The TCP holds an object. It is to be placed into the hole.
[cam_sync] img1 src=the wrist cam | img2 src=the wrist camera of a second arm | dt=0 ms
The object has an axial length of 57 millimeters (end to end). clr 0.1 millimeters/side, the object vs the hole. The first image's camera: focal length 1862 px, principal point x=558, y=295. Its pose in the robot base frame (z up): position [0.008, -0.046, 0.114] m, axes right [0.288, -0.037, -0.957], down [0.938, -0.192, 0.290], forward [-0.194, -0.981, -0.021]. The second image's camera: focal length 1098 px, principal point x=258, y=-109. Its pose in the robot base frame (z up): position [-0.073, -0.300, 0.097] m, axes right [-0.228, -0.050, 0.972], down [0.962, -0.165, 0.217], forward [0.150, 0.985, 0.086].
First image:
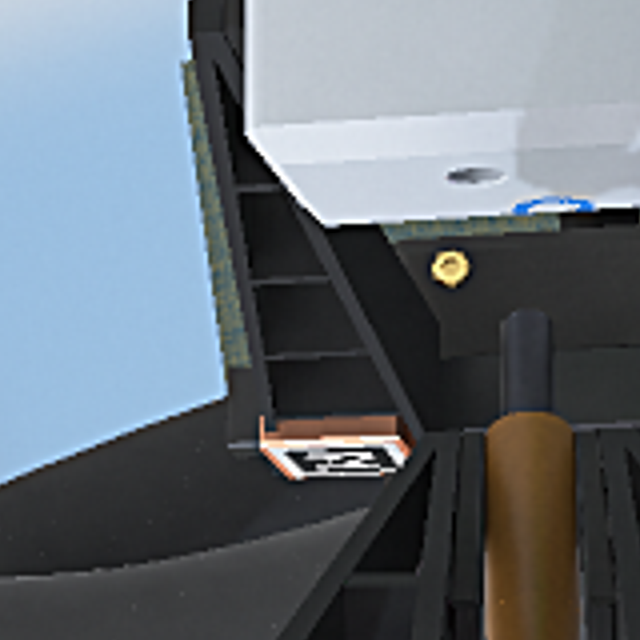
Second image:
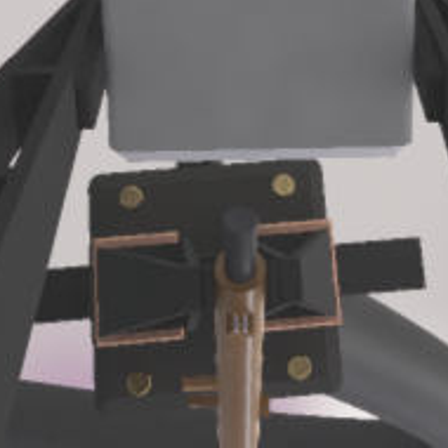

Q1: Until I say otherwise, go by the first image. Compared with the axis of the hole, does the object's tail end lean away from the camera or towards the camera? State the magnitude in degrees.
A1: towards, 29°
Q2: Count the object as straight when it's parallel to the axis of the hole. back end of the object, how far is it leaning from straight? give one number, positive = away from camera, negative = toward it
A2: -29°
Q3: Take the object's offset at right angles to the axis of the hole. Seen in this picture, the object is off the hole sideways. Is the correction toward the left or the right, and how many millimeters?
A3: Toward the left, 3.4 mm
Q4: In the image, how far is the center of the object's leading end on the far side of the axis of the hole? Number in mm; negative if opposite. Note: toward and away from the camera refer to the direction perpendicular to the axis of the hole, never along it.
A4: 3.4
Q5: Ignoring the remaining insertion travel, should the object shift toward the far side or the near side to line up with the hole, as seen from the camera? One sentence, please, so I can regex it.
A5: It should shift toward the near side.
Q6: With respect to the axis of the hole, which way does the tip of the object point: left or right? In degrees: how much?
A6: right, 1°
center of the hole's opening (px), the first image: x=476, y=177
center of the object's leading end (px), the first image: x=527, y=326
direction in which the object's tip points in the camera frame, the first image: [-0.03, -0.75, 0.67]
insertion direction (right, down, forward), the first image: [-0.04, -0.97, 0.23]
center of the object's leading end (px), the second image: x=240, y=219
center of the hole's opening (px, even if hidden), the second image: x=264, y=119
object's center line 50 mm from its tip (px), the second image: x=238, y=417
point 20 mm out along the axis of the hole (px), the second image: x=267, y=275
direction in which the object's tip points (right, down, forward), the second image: [0.02, -0.76, -0.64]
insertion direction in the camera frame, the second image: [-0.02, -0.98, -0.20]
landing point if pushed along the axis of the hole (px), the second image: x=238, y=133
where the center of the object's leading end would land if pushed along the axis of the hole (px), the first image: x=522, y=188
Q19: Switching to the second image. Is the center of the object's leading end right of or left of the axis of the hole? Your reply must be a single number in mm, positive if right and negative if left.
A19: -3.0
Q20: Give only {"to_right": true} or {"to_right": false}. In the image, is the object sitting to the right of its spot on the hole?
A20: {"to_right": false}
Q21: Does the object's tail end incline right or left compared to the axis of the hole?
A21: left
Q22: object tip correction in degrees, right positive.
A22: -2
